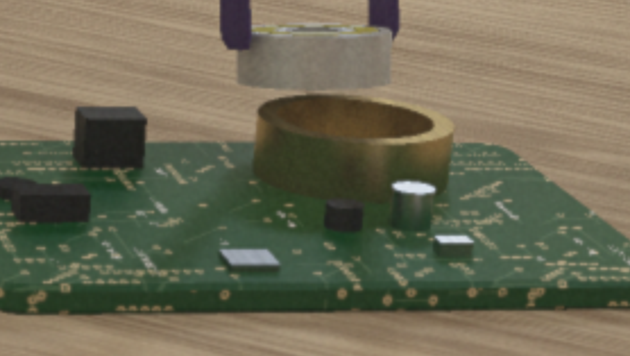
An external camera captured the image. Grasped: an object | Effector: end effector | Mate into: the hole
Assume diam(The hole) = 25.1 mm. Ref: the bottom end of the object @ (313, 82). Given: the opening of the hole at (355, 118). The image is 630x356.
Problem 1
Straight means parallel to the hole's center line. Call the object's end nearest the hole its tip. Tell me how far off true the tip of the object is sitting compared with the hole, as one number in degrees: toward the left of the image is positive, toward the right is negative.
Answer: -4°
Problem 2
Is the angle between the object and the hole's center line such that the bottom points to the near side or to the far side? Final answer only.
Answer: near side
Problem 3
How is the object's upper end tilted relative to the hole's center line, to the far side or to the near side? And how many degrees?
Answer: far side, 8 deg
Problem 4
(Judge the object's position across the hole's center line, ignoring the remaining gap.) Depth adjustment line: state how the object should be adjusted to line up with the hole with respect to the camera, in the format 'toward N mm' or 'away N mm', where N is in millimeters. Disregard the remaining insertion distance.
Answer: toward 10.2 mm
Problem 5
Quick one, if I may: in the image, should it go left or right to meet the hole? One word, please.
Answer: right
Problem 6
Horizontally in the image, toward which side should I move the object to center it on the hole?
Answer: The right.
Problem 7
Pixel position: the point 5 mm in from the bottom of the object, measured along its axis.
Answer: (314, 51)
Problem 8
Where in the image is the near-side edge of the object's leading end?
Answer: (311, 90)
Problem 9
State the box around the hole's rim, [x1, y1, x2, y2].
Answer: [277, 98, 434, 138]
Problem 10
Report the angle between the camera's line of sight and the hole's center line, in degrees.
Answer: 76 deg
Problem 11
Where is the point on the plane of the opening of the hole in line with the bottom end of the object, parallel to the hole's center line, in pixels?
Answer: (312, 99)
